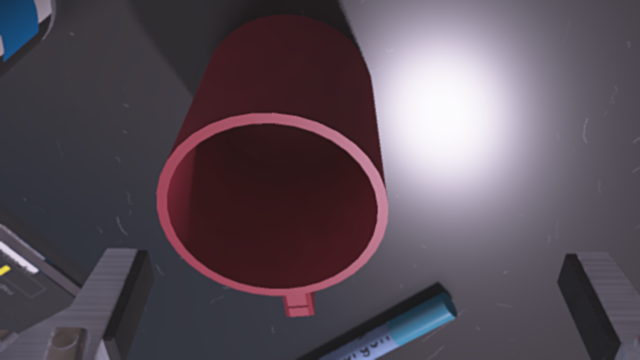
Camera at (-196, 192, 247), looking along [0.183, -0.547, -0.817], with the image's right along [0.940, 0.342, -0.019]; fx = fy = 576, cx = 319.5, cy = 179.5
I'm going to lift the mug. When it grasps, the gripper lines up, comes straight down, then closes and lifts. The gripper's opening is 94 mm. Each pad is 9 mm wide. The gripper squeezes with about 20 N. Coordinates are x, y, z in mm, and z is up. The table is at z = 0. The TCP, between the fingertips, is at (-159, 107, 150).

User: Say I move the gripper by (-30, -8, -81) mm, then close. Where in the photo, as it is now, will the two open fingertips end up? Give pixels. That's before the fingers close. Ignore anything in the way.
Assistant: (123, 93) and (396, 94)

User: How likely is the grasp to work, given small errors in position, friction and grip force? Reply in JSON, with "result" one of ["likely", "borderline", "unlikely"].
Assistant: {"result": "unlikely"}
